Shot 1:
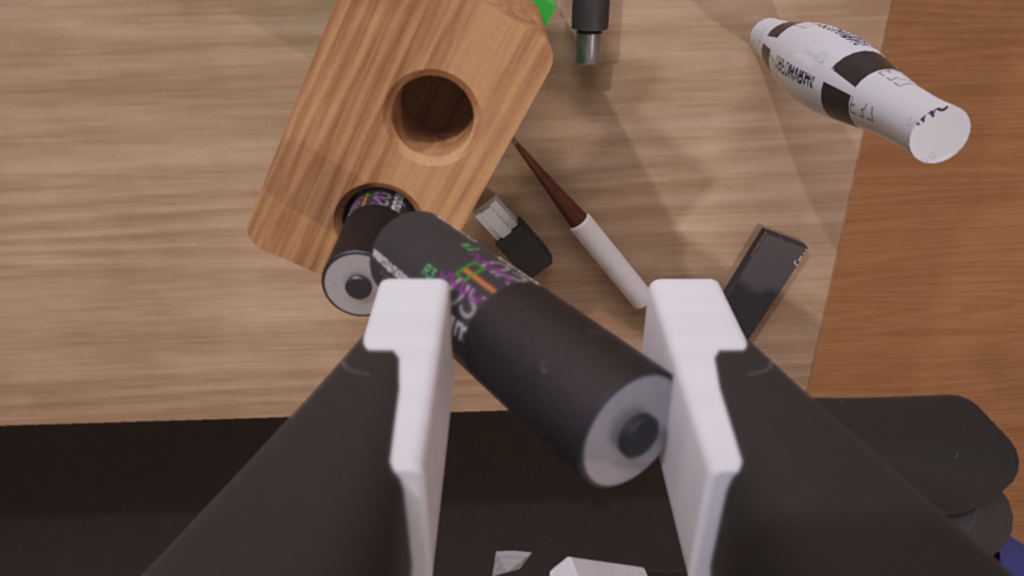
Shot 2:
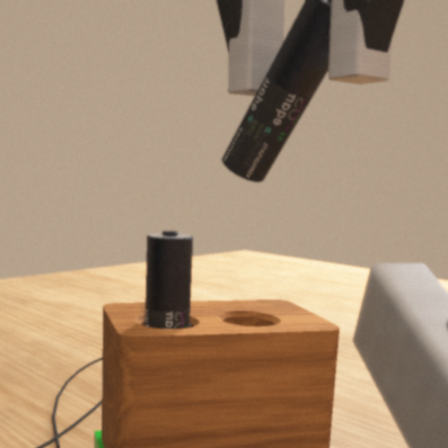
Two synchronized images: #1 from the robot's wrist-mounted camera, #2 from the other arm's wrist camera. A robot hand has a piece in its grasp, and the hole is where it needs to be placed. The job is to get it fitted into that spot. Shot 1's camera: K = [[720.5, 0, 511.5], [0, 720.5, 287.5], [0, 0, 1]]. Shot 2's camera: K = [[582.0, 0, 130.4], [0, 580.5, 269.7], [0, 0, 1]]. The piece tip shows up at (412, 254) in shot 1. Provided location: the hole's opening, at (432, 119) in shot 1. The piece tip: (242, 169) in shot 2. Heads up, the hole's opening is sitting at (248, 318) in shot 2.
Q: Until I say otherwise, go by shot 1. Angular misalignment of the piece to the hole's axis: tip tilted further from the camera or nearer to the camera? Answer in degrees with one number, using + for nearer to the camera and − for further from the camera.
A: -11.2
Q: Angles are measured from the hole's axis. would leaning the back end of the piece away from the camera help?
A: yes
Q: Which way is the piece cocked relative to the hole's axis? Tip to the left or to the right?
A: Left
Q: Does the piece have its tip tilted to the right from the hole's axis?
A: No
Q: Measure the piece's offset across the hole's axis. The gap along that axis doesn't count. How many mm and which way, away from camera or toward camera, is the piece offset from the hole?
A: 7 mm away from the camera.
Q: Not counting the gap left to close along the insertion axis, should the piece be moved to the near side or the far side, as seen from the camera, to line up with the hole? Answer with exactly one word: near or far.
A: near
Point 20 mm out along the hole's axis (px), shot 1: (423, 150)
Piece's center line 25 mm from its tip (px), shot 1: (500, 325)
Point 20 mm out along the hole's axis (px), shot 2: (252, 257)
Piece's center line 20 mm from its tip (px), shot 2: (275, 110)
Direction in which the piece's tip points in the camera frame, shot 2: [-0.36, 0.75, 0.55]
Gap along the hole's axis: 48 mm
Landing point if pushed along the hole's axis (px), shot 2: (234, 321)
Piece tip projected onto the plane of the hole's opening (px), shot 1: (435, 152)
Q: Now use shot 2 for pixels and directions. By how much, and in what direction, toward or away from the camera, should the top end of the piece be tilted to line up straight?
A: 21.8° away from the camera
